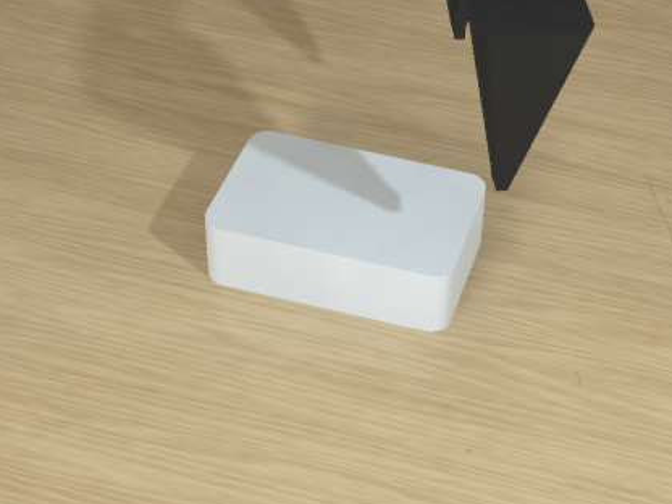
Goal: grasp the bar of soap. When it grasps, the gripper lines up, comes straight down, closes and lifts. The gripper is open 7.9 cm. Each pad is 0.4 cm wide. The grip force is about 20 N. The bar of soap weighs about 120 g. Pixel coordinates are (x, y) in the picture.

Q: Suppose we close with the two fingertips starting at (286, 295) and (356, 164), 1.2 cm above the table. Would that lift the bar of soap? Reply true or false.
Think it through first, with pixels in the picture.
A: Way in: clear.
The fingers overlap it by 1.5 cm from their tips.
Width at the pads: 5.9 cm
Once gripped, the pads press on it head-on.
Weight: about 120 g
Center of mass: (347, 228), 1.0 cm horizontally from the middle of where it's gripped
The pads can hold that.
Answer: true
